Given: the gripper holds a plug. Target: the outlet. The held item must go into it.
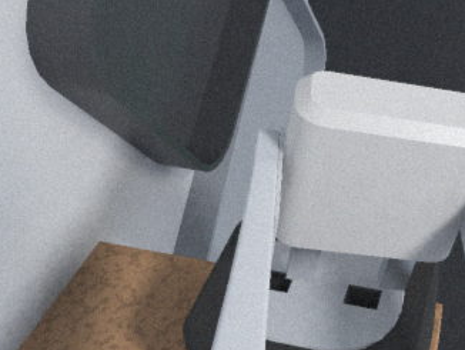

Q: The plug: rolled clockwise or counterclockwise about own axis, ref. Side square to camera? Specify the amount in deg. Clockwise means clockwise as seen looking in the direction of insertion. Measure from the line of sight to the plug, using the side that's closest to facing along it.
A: 15° counterclockwise

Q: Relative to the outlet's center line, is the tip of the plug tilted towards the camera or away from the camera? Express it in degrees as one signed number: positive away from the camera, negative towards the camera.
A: 1

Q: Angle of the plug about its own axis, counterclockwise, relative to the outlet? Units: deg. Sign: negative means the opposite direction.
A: 16

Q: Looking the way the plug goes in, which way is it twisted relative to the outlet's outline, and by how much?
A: Counterclockwise, 16°

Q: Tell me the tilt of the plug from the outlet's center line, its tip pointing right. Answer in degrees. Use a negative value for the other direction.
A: -12

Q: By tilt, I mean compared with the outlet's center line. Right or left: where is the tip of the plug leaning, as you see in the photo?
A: left

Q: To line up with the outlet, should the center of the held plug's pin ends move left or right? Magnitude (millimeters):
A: 6.5 mm left
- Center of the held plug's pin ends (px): (345, 279)
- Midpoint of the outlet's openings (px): (318, 288)
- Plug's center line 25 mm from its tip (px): (368, 203)
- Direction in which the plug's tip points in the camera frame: [-0.23, 0.80, 0.56]
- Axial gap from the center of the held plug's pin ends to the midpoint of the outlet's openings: 4.4 mm
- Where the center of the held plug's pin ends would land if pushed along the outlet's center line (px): (345, 292)
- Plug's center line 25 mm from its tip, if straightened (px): (344, 200)
